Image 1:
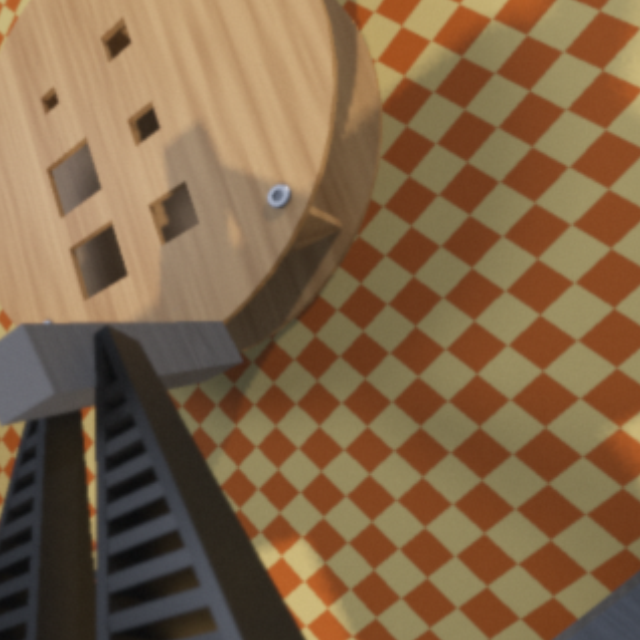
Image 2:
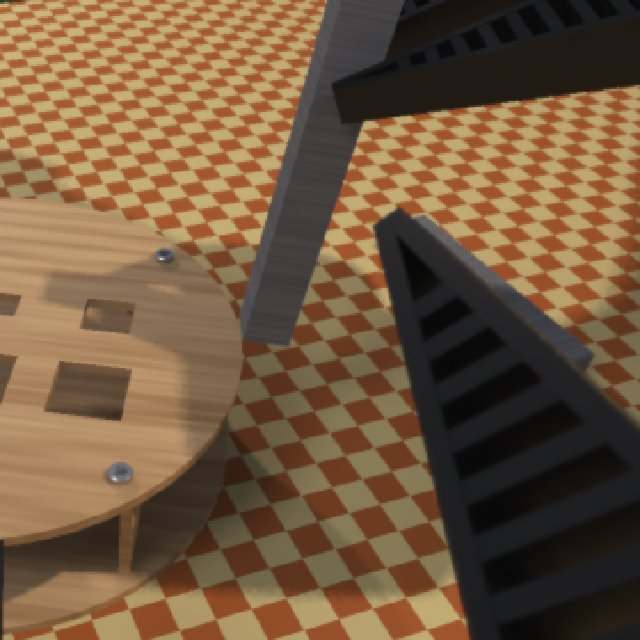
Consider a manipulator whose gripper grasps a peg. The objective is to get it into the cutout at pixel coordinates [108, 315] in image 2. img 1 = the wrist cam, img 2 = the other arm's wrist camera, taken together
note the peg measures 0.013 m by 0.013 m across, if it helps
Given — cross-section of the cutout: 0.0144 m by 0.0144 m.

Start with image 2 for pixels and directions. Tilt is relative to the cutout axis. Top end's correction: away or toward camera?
toward
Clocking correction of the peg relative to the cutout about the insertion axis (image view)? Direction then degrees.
CW 7 deg
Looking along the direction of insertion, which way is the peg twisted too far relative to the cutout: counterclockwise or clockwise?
counterclockwise
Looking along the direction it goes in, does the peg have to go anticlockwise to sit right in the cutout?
No
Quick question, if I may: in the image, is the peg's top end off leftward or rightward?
It is off 7° rightward.
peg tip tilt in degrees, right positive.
-7
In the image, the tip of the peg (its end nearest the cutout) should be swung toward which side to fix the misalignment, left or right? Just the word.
right
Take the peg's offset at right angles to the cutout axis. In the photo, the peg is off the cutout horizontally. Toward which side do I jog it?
The left side
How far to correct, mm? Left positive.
44.6 mm
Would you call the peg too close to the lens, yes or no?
Yes
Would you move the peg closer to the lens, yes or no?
No
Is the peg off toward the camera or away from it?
toward
